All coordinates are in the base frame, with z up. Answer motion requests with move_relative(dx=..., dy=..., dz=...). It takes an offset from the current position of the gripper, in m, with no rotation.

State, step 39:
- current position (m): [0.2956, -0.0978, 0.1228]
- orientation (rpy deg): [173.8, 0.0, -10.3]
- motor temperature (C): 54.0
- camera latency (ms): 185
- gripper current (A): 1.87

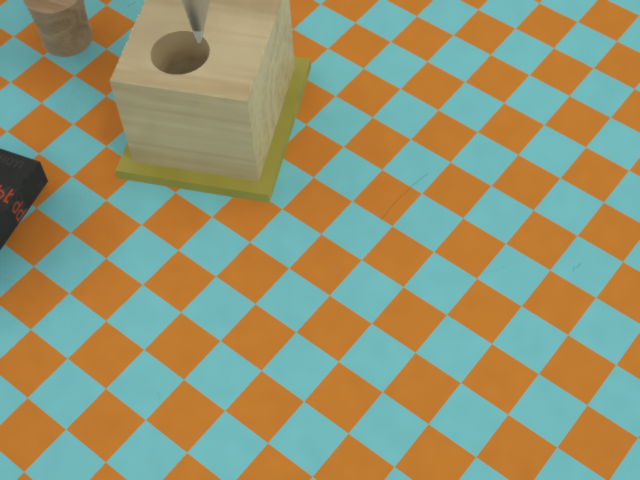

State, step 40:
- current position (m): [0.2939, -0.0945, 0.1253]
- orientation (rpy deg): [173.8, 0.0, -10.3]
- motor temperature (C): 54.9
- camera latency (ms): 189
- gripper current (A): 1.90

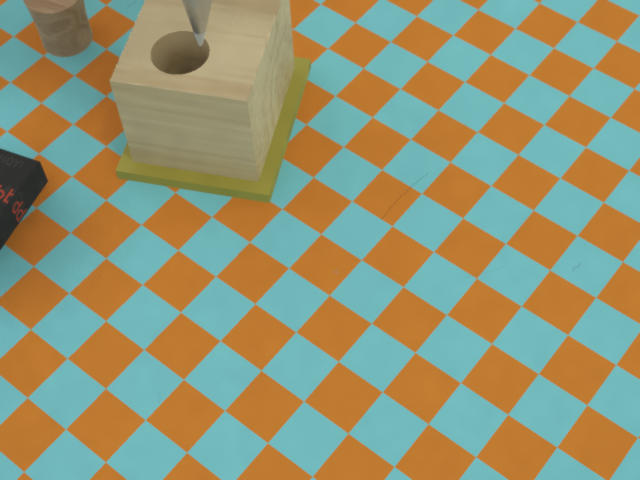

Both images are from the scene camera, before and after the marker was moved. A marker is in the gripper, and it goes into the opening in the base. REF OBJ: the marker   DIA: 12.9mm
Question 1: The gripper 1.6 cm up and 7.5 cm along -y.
move_relative(dx=0.0000, dy=-0.0750, dz=0.0160)

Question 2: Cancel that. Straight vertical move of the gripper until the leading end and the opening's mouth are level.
move_relative(dx=0.0000, dy=0.0000, dz=-0.0028)

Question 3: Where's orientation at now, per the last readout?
[173.8, 0.0, -10.3]

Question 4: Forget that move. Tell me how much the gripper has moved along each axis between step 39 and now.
[-0.0017, 0.0033, 0.0025]
